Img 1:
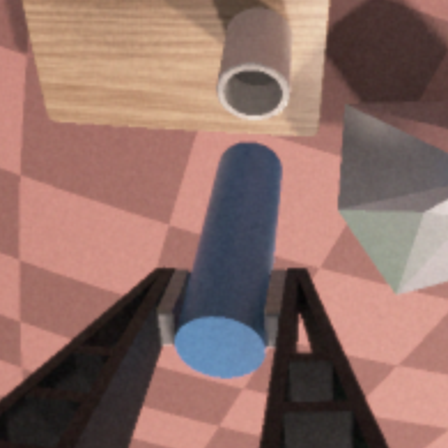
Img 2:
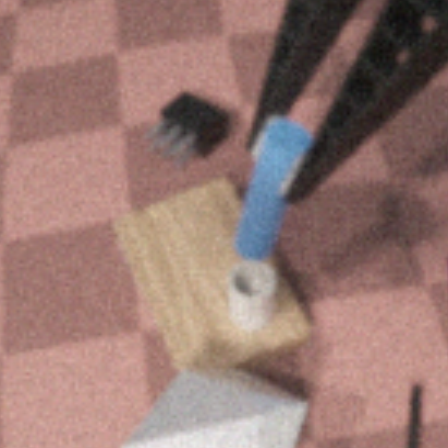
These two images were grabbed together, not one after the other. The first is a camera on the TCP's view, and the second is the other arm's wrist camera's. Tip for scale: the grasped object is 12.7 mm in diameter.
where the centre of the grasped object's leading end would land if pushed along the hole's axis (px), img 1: (258, 92)
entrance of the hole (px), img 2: (251, 280)

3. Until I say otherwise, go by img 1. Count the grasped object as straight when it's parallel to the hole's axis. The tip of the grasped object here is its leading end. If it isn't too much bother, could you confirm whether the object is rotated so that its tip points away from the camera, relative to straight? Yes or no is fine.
Yes

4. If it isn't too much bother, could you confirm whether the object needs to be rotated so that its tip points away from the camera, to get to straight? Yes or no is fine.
No
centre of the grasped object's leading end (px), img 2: (253, 245)

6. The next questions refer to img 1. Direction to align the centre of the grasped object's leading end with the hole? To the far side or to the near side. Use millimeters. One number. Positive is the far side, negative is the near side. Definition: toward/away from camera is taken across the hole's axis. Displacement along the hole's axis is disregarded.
0.3
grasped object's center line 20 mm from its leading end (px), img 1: (239, 232)
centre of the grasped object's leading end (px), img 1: (250, 169)

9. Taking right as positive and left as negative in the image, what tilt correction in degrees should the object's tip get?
-2°

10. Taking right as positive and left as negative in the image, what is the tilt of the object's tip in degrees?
2°
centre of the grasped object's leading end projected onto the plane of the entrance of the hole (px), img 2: (253, 283)
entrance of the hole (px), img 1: (252, 93)
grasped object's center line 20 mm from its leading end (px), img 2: (266, 202)
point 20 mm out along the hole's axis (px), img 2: (251, 248)

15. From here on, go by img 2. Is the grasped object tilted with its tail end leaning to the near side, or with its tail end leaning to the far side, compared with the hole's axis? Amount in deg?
far side, 7°

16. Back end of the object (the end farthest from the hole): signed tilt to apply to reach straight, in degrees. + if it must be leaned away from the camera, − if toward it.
-7°
